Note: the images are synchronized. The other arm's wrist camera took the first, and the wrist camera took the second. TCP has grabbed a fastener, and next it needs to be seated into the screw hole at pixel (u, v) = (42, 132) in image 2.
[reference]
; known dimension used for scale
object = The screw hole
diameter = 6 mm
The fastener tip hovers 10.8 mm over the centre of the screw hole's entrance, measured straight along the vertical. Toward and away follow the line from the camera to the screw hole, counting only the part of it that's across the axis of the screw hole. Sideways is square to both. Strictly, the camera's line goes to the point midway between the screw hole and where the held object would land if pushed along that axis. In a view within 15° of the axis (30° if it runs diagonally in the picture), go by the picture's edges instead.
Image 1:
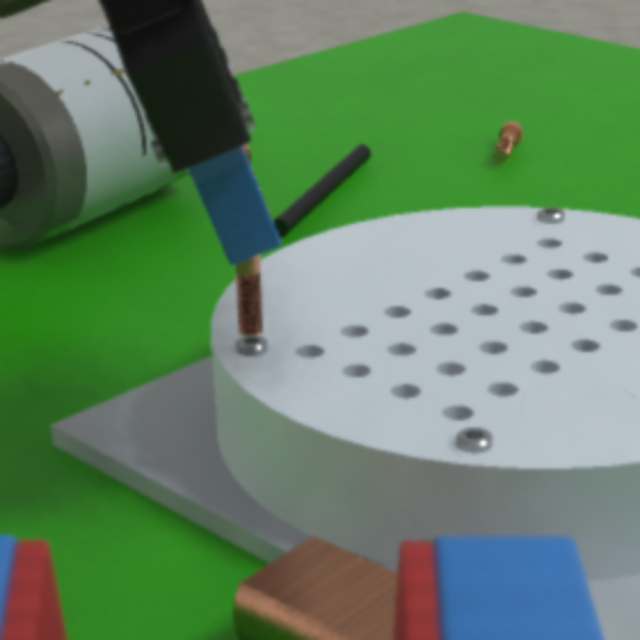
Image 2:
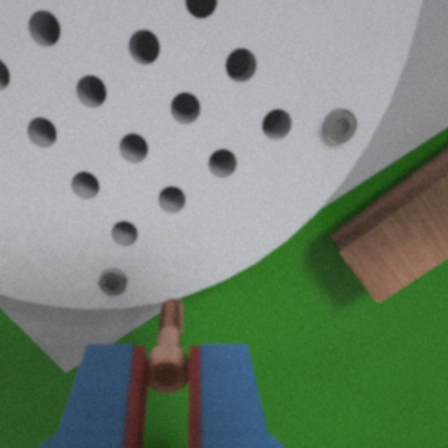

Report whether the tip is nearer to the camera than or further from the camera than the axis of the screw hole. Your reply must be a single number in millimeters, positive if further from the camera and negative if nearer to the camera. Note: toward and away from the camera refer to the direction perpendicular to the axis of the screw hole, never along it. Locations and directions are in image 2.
+18.6
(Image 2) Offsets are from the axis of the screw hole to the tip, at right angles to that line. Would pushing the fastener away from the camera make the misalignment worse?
Yes
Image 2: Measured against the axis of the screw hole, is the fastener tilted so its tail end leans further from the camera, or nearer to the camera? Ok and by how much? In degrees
0°
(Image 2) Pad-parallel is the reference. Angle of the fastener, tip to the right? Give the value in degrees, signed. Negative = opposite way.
0
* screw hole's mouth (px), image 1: (397, 311)
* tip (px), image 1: (250, 331)
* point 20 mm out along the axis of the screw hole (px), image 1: (397, 224)
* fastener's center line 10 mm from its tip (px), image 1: (248, 283)
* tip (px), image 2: (172, 307)
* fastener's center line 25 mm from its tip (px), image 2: (167, 373)
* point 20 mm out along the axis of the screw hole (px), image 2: (11, 152)
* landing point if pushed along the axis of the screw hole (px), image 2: (174, 286)
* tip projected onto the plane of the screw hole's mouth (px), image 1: (253, 380)
